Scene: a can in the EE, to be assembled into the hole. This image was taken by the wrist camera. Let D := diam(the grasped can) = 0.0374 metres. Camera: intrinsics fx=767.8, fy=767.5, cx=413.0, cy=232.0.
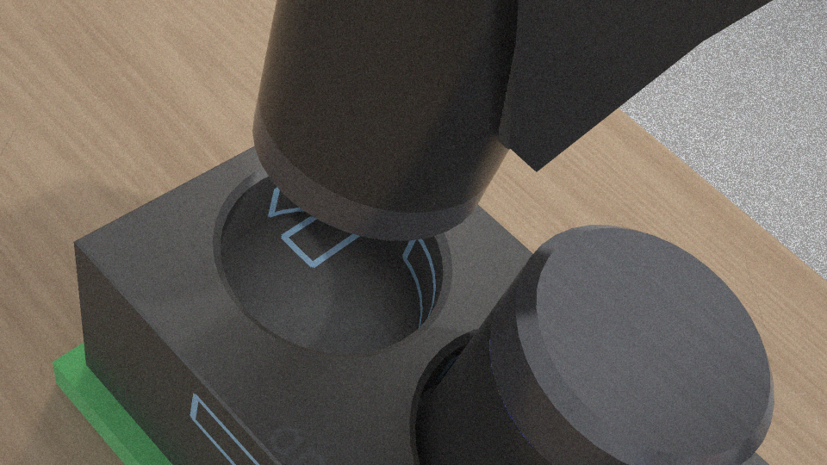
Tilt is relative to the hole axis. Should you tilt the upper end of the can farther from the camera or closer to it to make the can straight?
closer

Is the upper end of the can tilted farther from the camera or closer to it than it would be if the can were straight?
farther
